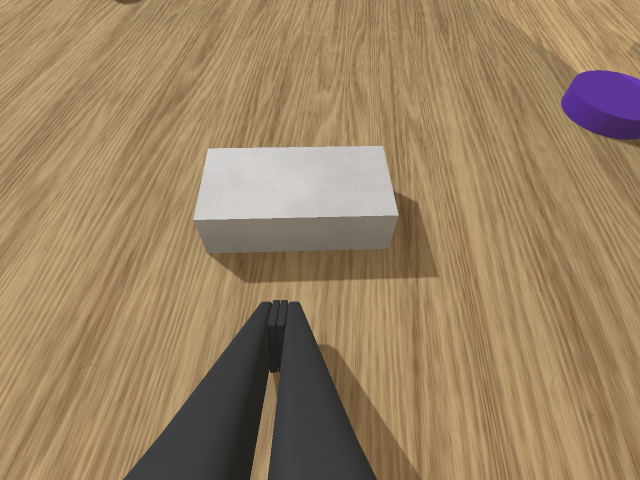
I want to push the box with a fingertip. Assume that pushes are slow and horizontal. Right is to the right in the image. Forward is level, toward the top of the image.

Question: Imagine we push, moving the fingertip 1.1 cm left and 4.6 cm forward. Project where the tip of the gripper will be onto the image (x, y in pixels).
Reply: (261, 218)

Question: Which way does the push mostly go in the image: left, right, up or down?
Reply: up

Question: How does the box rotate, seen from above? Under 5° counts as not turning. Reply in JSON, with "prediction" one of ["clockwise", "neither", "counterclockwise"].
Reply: {"prediction": "clockwise"}
